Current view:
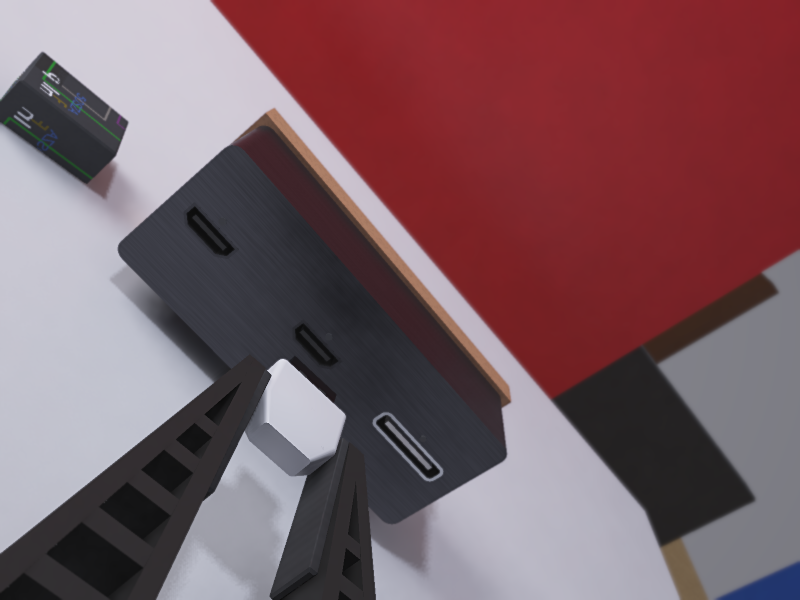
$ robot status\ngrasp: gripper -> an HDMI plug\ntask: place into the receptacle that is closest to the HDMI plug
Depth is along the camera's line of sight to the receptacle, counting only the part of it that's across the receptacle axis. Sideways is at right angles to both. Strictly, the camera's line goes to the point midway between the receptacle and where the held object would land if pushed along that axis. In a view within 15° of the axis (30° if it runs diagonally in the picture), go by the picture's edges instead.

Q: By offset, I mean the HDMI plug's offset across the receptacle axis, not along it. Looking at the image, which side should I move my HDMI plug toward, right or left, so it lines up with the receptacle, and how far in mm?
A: Left, 2.0 mm
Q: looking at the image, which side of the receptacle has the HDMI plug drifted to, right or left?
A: right
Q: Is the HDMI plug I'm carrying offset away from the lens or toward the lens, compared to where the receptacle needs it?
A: It's offset toward the lens.
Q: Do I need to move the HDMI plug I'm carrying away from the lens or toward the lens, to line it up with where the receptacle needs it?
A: I need to move it away from the lens.
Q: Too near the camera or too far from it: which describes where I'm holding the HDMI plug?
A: Too near the camera.
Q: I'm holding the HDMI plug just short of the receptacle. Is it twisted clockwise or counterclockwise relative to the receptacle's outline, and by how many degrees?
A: Counterclockwise, 5 degrees.
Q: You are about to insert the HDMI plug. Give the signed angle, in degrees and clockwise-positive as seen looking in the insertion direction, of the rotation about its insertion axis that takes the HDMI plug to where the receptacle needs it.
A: +5°
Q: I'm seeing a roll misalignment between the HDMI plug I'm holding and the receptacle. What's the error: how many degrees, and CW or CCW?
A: 5° CCW
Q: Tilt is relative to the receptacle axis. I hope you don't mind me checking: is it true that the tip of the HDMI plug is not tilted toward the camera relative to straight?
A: Yes
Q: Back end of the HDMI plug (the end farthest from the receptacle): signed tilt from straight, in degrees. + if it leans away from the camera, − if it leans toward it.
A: -2°
